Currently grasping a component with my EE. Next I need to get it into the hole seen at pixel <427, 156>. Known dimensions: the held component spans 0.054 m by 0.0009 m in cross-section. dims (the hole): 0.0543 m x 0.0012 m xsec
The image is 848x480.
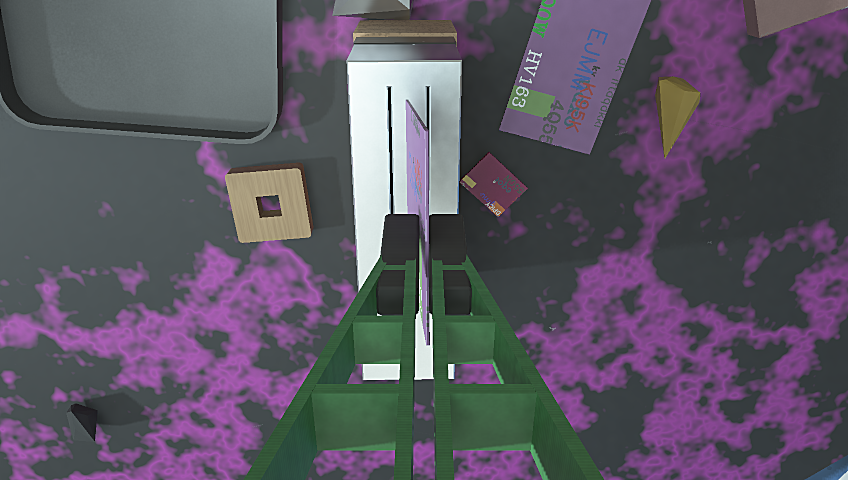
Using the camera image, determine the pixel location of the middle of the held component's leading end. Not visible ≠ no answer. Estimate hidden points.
(407, 174)

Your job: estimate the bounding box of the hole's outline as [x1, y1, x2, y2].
[426, 90, 429, 217]

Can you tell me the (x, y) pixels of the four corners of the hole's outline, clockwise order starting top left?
(426, 90), (429, 90), (429, 217), (426, 217)

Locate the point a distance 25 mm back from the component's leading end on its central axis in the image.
(412, 189)

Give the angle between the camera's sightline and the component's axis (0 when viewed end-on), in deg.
12

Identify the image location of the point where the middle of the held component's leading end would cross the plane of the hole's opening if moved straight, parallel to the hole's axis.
(408, 156)

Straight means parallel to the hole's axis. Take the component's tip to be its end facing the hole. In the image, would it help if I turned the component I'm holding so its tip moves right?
Yes

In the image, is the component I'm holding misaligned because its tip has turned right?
No

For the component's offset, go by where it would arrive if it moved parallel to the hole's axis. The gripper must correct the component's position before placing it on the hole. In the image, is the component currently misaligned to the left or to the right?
To the left

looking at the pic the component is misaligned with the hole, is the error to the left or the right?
to the left

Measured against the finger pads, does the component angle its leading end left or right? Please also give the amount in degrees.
4° left

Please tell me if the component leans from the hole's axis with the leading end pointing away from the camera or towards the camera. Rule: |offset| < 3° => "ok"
Away

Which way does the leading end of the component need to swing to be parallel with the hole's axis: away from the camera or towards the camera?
Towards

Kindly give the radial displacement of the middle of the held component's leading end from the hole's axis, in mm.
7.8
